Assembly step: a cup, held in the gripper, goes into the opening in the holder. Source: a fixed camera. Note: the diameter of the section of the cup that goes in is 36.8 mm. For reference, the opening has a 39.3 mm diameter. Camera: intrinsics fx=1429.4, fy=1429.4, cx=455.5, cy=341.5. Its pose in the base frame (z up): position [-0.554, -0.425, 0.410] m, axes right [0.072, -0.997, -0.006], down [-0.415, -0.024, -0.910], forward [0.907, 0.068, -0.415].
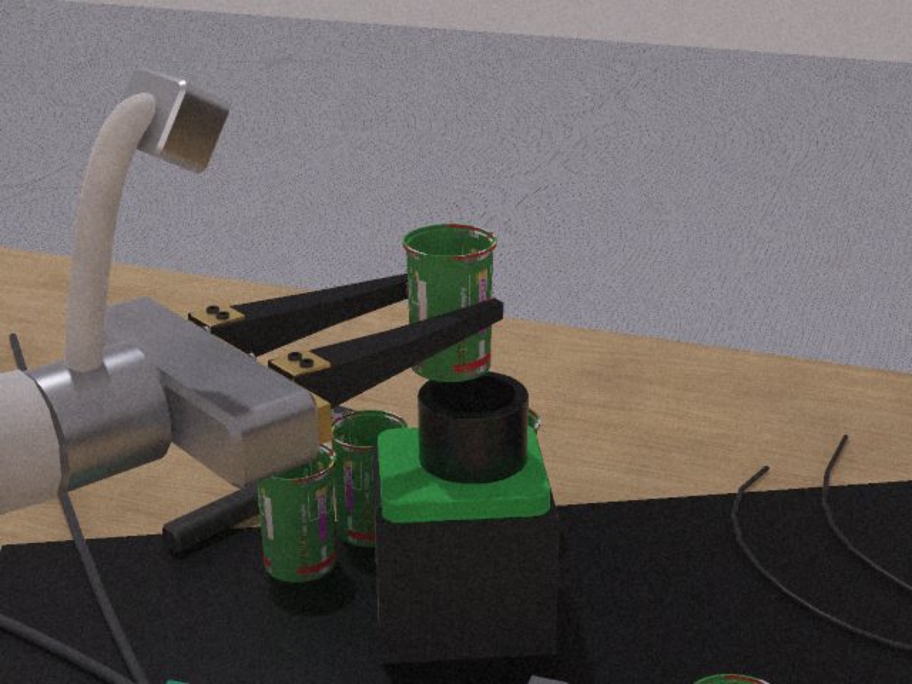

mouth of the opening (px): [473, 393]
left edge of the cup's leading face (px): [410, 364]
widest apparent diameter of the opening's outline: 86 px
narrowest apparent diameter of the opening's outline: 38 px
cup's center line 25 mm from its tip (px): [450, 314]
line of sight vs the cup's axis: 65°
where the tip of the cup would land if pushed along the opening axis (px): [450, 385]
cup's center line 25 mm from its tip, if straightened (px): [450, 314]
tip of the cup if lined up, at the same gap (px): [473, 372]
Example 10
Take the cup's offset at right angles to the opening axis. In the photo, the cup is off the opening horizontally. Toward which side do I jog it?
The right side
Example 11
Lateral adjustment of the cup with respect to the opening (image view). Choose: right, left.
Right
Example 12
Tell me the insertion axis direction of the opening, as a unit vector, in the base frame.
[0.00, 0.00, -1.00]
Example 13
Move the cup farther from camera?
No
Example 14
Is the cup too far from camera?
Yes
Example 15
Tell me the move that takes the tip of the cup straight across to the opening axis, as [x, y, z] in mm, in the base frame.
[-8.4, -10.8, 0.0]
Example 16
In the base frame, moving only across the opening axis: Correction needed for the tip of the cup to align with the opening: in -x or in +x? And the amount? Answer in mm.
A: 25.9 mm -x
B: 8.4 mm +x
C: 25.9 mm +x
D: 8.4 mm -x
D
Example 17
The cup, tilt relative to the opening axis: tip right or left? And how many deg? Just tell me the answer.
0°
